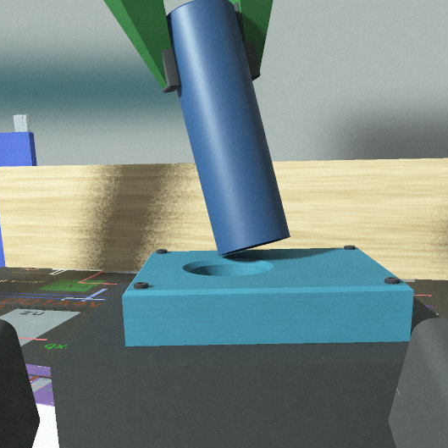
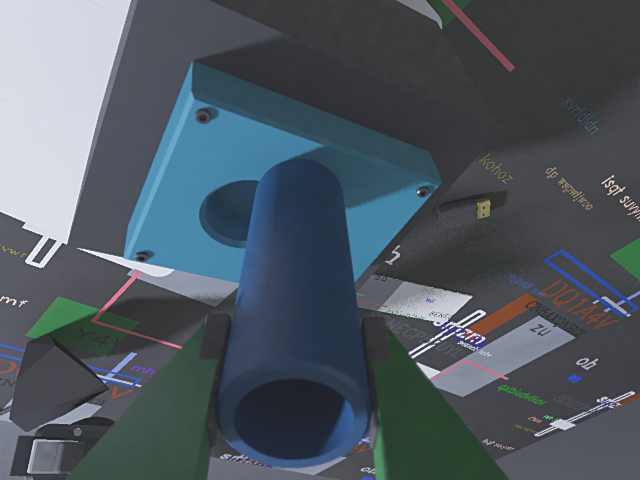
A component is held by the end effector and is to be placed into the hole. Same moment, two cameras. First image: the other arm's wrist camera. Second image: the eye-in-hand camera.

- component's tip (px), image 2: (299, 200)
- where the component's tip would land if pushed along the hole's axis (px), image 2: (298, 190)
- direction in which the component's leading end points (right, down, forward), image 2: [-0.02, -0.52, 0.85]
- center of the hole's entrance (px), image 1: (228, 266)
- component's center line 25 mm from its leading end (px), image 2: (298, 238)
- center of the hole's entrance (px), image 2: (248, 216)
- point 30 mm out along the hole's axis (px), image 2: (253, 282)
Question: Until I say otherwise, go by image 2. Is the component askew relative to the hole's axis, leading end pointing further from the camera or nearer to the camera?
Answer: further
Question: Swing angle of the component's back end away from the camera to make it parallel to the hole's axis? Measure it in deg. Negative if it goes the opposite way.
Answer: 17
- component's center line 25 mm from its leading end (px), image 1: (239, 185)
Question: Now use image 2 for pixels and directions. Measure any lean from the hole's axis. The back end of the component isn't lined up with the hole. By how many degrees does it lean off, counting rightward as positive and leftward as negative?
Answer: -6°
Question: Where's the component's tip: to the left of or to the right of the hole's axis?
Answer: right
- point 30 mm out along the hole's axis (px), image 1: (226, 185)
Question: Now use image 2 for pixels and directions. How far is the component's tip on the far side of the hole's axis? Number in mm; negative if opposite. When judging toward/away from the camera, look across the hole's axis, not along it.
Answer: -10
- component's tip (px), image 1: (254, 246)
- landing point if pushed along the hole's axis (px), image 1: (254, 257)
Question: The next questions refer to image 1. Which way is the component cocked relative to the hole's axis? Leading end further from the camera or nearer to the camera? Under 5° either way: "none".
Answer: nearer
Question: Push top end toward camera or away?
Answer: toward
